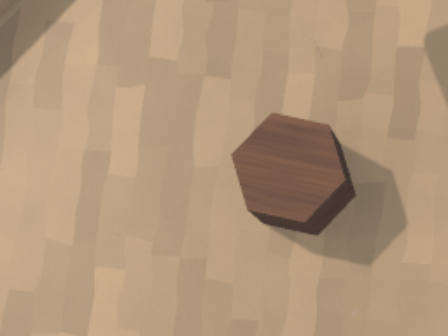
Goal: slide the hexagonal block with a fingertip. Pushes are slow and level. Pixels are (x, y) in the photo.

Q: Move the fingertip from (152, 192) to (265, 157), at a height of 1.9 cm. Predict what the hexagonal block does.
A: It slides, and turns clockwise by about 30° (seen from above).
